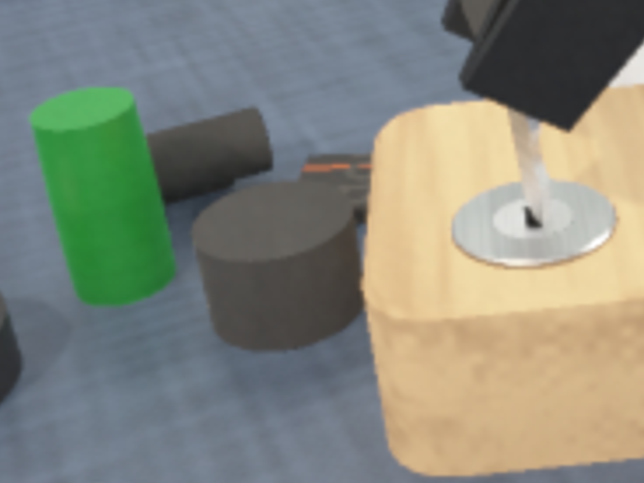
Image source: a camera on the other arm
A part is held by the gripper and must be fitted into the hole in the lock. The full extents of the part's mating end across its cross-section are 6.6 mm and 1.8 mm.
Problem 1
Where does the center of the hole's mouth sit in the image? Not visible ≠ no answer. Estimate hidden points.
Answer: [533, 217]
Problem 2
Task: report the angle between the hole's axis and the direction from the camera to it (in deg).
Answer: 60.2
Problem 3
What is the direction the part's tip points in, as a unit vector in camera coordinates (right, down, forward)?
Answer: [0.17, 0.79, 0.59]
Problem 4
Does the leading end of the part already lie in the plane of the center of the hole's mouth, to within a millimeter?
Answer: Yes
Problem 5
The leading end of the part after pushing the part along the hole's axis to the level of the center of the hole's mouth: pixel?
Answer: [543, 220]
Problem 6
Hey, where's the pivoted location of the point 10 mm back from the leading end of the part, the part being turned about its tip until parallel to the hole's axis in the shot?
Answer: [538, 160]
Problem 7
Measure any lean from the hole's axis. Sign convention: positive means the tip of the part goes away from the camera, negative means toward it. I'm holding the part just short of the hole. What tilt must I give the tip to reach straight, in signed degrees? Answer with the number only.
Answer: -10.7
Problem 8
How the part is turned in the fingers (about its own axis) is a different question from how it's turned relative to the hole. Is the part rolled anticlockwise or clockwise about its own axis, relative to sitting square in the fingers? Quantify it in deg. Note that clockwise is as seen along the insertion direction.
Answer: Hard to tell from this view: probably between 15.0° anticlockwise and 54.0° anticlockwise. I'd look again from closer, or from another side.
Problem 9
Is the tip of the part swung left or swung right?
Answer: It's swung right.
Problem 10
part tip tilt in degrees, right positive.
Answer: 4.6
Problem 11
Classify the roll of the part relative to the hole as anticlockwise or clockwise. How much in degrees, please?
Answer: Hard to tell from this view: somewhere between 5.0° anticlockwise and 44.0° anticlockwise. I'd look again from closer, or from another side.
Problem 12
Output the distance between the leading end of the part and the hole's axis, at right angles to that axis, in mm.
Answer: 1.9
